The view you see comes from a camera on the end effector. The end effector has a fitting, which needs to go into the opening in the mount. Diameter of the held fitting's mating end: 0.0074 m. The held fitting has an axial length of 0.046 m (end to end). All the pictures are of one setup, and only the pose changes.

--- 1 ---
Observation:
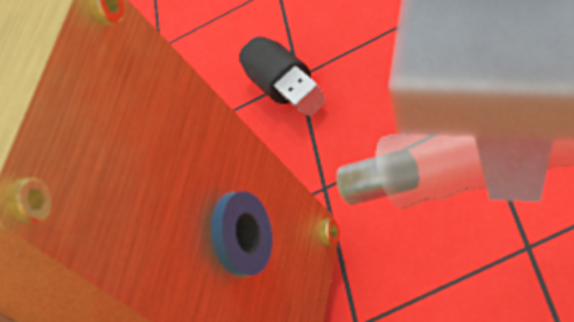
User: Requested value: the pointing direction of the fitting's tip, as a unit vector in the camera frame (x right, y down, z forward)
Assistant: [-0.92, 0.22, 0.34]

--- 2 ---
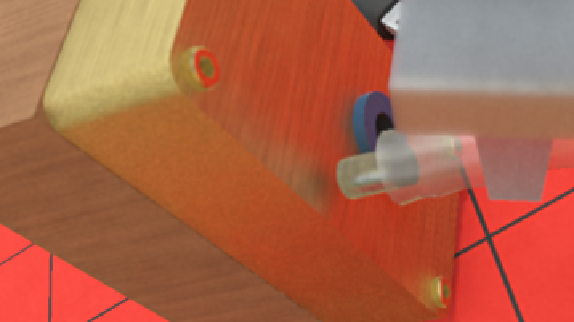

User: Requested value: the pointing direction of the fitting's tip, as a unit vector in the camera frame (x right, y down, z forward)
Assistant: [-0.92, 0.18, 0.35]

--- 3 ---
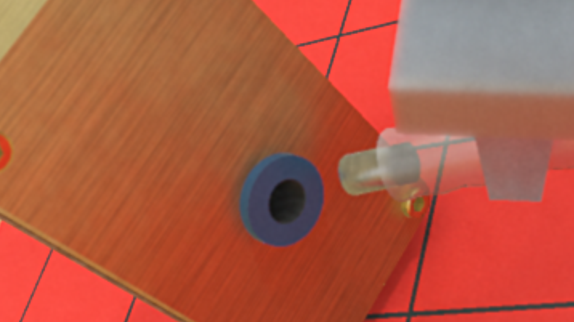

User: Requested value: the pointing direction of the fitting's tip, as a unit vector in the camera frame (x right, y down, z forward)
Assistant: [-0.91, 0.16, 0.38]

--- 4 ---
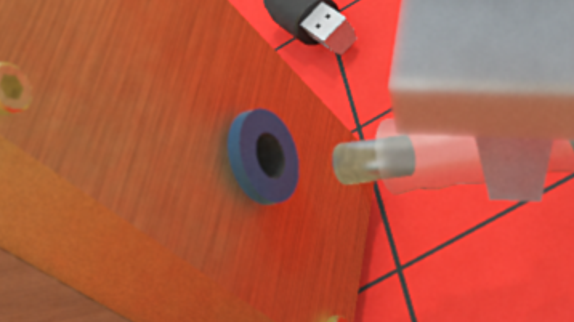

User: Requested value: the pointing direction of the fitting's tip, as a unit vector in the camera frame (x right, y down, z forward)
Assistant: [-0.95, 0.10, 0.31]
